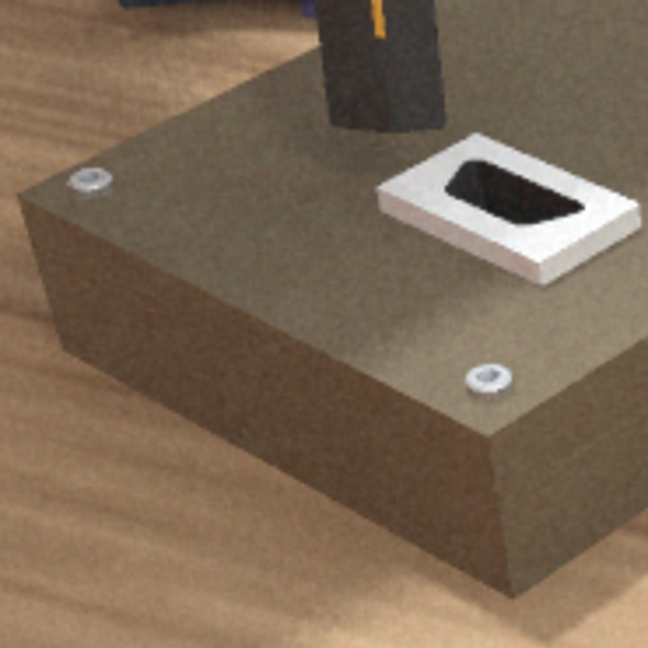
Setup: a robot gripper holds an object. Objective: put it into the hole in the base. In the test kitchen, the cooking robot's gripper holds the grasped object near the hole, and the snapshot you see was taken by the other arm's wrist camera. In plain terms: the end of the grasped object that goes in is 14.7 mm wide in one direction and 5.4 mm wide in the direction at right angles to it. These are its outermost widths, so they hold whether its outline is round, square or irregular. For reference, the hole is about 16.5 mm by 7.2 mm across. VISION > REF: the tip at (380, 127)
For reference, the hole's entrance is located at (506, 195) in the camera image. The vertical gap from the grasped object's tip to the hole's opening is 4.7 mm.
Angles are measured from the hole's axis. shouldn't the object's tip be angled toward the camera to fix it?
no
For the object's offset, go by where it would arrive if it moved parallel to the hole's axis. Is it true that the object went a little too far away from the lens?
Yes
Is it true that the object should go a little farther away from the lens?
No
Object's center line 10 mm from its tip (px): (369, 21)
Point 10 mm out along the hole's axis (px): (493, 102)
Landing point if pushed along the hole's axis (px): (388, 169)
